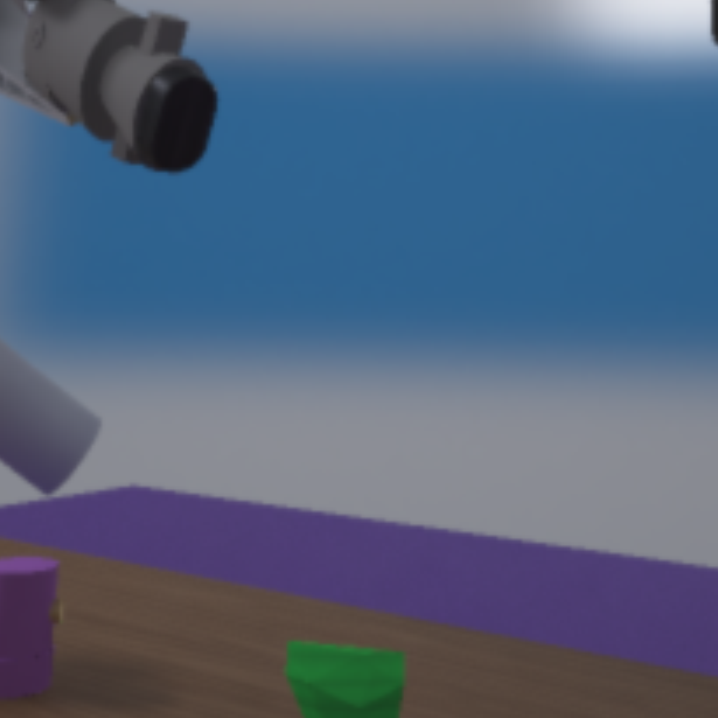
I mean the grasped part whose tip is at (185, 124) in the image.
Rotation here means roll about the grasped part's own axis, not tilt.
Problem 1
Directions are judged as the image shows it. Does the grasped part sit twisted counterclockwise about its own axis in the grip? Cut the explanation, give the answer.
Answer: no
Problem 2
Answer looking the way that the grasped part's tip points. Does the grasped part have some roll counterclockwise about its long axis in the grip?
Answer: yes
